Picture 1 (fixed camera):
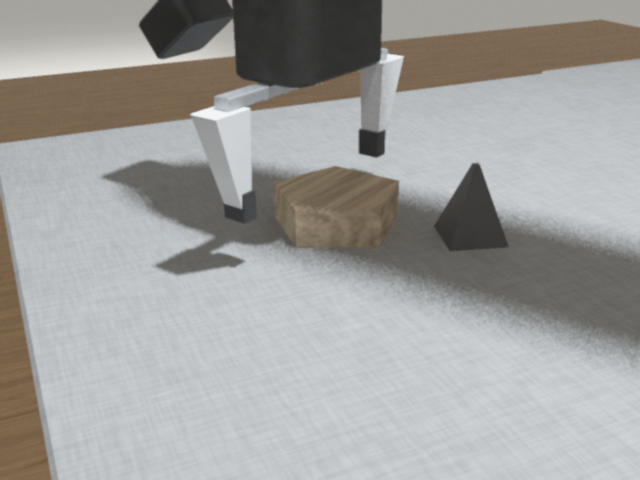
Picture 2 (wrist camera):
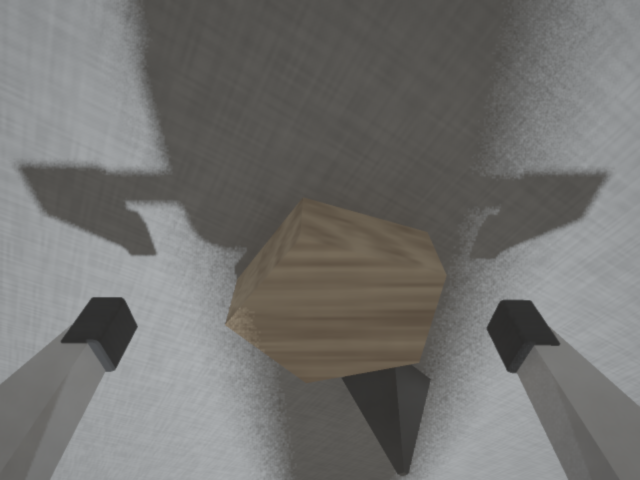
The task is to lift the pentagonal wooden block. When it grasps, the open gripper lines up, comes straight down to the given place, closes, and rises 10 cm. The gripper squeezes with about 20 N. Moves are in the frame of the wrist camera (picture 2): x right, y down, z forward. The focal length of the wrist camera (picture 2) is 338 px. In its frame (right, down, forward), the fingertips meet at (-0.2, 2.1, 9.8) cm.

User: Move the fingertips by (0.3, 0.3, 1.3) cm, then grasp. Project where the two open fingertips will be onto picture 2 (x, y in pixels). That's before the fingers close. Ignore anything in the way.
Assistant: (163, 313) and (479, 315)

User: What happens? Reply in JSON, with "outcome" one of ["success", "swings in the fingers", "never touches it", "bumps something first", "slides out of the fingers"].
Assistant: {"outcome": "success"}
